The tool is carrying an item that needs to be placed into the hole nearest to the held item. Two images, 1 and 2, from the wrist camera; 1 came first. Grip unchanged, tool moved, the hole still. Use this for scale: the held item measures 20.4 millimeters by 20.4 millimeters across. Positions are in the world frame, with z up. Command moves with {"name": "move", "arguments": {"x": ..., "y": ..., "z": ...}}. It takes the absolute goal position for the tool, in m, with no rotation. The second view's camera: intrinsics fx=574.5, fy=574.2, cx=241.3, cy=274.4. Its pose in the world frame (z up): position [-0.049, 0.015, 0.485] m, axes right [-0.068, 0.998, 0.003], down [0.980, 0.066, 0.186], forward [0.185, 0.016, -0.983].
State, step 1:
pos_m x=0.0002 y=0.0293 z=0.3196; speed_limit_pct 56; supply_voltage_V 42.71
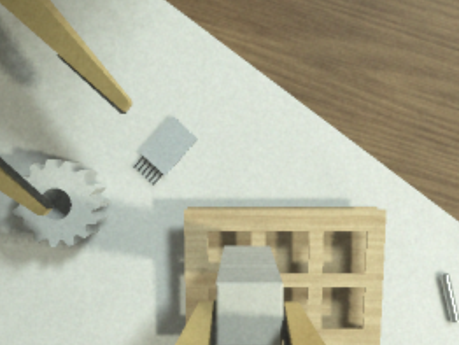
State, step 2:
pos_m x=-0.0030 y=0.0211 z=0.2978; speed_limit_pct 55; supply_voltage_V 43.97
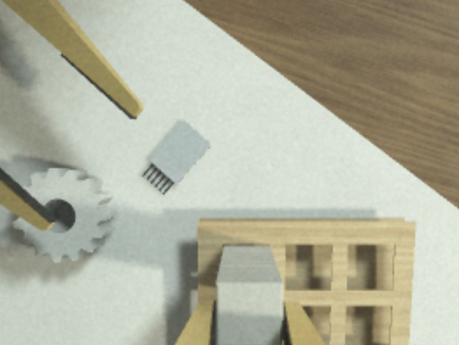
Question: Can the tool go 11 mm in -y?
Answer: {"name": "move", "arguments": {"x": -0.0030, "y": 0.0101, "z": 0.2978}}
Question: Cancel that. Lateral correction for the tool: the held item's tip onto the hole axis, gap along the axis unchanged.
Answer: {"name": "move", "arguments": {"x": -0.0028, "y": 0.0209, "z": 0.2978}}
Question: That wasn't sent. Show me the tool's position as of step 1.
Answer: x=0.0002 y=0.0293 z=0.3196
